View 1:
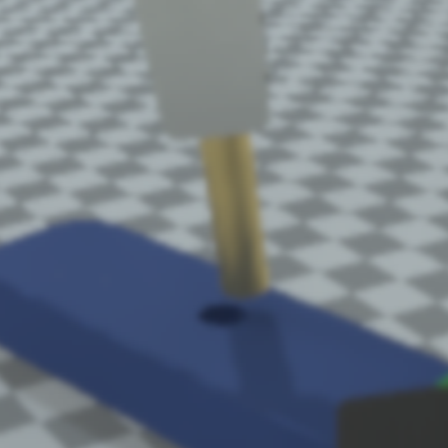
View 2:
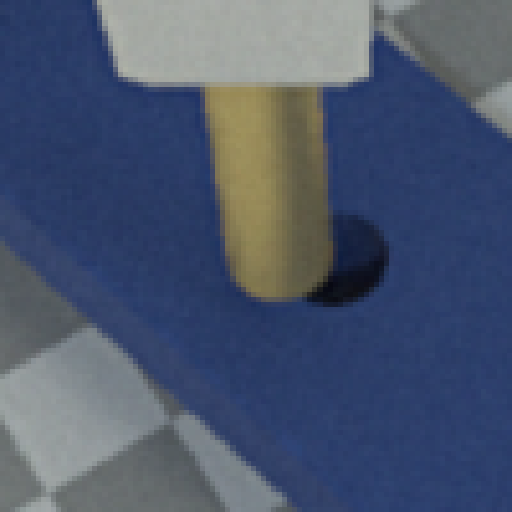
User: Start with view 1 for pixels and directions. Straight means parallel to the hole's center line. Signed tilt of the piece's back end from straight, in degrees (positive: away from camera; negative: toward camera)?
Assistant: -5°

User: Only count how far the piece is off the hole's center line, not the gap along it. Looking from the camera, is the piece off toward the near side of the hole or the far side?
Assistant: Far side

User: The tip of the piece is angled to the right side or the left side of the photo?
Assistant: It is angled to the right side.

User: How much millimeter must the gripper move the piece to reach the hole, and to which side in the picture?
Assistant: 3.4 mm to the left

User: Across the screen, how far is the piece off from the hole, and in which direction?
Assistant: 3.4 mm to the right

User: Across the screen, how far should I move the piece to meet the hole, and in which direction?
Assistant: 3.4 mm to the left
